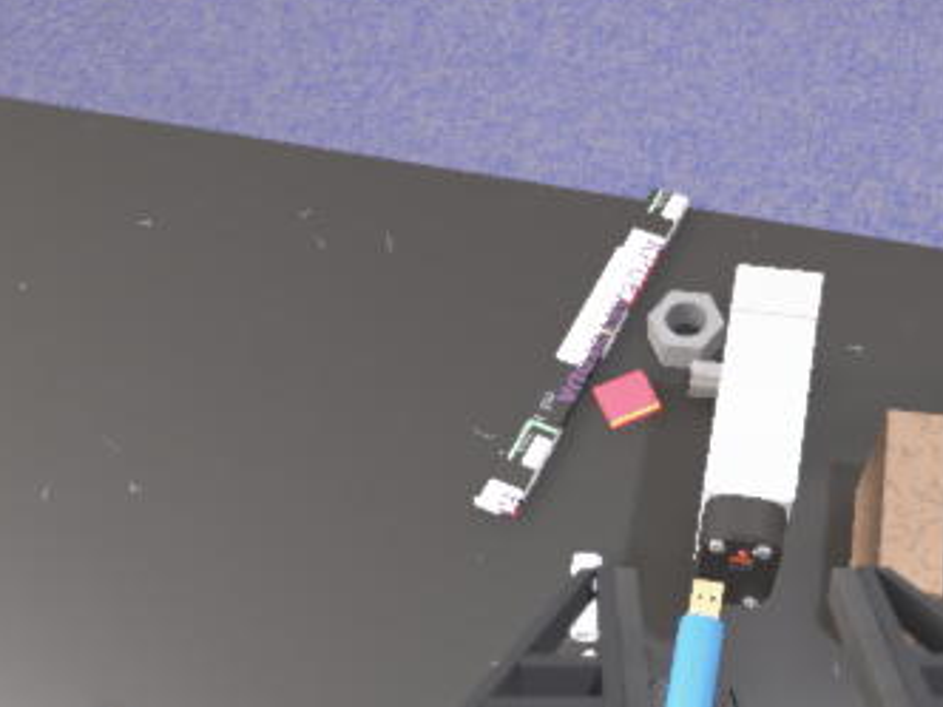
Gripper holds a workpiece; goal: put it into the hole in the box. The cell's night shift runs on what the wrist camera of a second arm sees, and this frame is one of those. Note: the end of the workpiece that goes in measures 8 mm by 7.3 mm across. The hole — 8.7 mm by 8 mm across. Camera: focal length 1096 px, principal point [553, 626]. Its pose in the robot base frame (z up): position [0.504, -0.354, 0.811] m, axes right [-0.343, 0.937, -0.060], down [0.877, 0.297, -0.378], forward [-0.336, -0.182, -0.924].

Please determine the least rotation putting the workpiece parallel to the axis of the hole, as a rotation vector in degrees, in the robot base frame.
[-1, 8, 0]

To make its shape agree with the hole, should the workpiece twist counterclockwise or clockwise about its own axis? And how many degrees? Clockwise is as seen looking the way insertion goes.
Can't tell exactly from this view: somewhere between 8° clockwise and 39° counterclockwise. A closer look or another angle would help.

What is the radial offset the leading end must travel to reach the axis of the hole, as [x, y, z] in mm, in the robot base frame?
[-1.3, 7.6, 3.3]

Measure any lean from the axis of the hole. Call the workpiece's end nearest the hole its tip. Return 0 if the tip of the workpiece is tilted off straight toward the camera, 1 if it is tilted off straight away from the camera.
1

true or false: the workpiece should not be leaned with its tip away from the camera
true

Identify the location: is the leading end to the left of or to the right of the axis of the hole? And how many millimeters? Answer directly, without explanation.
Left, 7.8 mm

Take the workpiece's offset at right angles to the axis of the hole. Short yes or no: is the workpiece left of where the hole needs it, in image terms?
Yes

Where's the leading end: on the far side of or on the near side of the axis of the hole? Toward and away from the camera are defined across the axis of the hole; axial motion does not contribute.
Far side

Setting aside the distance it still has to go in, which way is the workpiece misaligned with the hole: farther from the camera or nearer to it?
Farther
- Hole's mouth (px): [739, 563]
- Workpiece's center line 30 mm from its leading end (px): [693, 680]
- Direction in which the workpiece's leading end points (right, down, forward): [0.20, -0.85, 0.49]
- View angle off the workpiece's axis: 57°
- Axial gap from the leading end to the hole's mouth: 7.3 mm
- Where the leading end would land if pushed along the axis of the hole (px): [711, 564]
